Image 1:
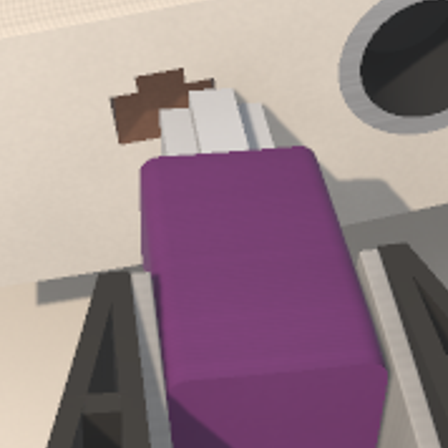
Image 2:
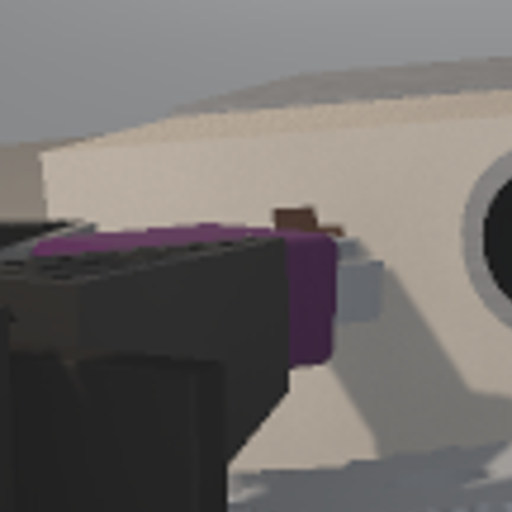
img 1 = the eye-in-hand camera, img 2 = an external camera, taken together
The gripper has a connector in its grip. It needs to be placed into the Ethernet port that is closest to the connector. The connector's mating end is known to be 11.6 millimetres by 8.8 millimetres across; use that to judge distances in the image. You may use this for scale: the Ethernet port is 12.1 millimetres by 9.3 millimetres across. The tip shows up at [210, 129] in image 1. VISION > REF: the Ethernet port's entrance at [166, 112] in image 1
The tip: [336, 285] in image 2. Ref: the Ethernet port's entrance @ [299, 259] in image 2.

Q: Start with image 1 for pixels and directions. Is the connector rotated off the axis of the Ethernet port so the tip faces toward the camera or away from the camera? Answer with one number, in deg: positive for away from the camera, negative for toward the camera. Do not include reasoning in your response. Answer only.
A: 6
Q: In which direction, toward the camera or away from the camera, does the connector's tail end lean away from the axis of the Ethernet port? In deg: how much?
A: 6 degrees toward
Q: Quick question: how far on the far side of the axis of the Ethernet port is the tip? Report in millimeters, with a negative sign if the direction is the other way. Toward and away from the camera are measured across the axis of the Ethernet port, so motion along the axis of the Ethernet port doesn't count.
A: 3.2
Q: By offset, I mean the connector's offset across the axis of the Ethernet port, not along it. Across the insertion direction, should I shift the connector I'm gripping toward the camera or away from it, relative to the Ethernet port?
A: I should shift it toward the camera.
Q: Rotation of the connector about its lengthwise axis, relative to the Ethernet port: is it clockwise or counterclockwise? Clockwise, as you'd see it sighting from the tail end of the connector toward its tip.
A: Clockwise
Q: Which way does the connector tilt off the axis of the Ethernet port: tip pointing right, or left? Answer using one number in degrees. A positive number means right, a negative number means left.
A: 0
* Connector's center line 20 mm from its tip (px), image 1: [233, 234]
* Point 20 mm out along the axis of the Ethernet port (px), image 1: [186, 231]
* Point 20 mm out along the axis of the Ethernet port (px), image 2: [206, 288]
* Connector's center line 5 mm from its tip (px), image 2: [313, 288]
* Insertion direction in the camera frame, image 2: [0.63, -0.20, 0.75]
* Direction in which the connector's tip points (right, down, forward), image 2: [0.65, -0.09, 0.76]
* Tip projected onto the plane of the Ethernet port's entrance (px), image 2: [340, 284]
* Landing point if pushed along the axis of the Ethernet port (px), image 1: [209, 125]
